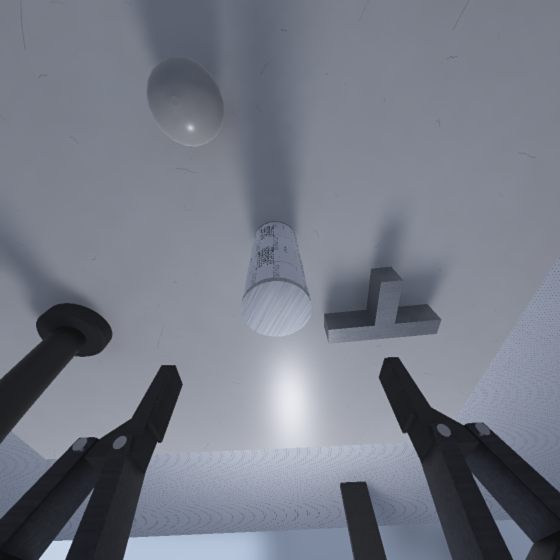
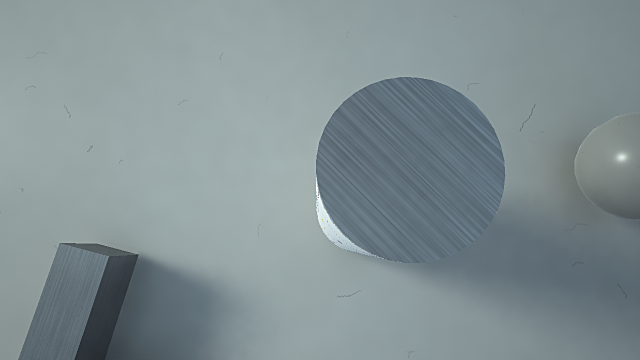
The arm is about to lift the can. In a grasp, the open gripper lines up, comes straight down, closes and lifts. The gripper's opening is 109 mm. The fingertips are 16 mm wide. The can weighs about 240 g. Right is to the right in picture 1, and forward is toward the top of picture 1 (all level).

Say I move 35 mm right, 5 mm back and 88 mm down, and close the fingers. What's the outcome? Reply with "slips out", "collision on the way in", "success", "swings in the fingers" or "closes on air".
collision on the way in

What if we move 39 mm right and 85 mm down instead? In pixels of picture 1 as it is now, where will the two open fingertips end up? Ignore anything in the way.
[260, 286] and [387, 282]

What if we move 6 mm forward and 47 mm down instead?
[200, 311] and [356, 305]

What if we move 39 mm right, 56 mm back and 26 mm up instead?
[254, 474] and [443, 467]

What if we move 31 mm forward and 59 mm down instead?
[198, 271] and [357, 266]
